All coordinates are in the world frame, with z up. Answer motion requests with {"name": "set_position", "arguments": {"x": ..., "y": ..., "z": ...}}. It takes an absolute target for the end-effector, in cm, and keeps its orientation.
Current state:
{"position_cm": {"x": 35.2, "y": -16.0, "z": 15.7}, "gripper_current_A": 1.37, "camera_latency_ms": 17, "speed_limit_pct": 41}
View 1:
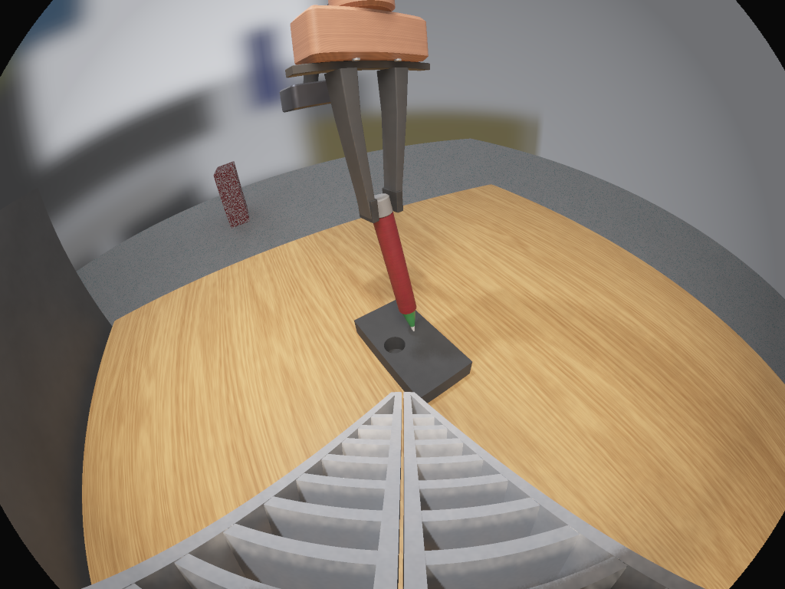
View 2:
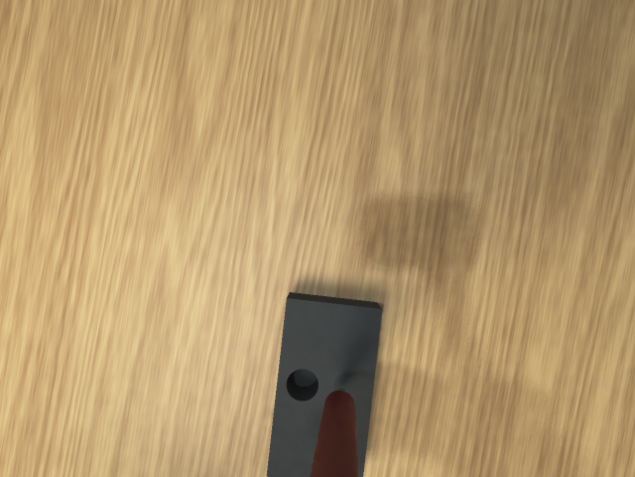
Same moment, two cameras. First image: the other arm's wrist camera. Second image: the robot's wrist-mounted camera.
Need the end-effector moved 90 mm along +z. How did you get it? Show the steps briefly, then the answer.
Now at {"x": 35.2, "y": -16.0, "z": 15.7}
Move by {"x": 0.0, "y": 0.0, "z": 9.0}
x: 35.2 + 0.0 = 35.2
y: -16.0 + 0.0 = -16.0
z: 15.7 + 9.0 = 24.7
So: {"name": "set_position", "arguments": {"x": 35.2, "y": -16.0, "z": 24.7}}
